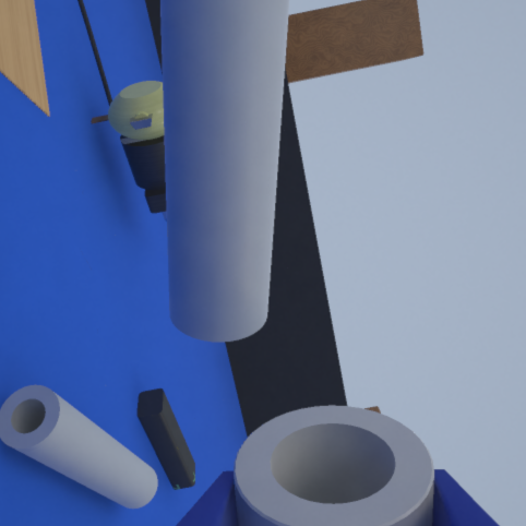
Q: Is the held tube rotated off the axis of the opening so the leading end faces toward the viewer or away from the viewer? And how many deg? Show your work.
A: If it were straight, the held tube would be seen about 66° from end-on
It's seen about 54° from end-on
Its back end leans 66 - 54 = 12° toward the viewer, so its leading end points away from the viewer
=> Away, 12 degrees

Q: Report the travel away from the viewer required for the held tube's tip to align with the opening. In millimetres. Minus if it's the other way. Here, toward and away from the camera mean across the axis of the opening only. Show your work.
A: Leading end at (218, 311), opening at (332, 459)
Gap along the axis ≈ 24.3 mm
Pushed straight in, it lands at (228, 415)
Its miss has a component of 52.1 px away from the viewer
Scale that way ≈ 2.99 px/mm
Offset = 52.1 / 2.99 = 17.4 mm
=> -17.4

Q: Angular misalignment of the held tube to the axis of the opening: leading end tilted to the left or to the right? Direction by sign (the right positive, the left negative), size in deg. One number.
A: -6
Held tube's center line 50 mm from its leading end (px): (224, 55)
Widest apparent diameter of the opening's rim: 125 px
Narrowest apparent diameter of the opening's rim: 80 px
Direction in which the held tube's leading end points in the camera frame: [-0.07, 0.85, 0.52]
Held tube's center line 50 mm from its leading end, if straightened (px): (193, 47)
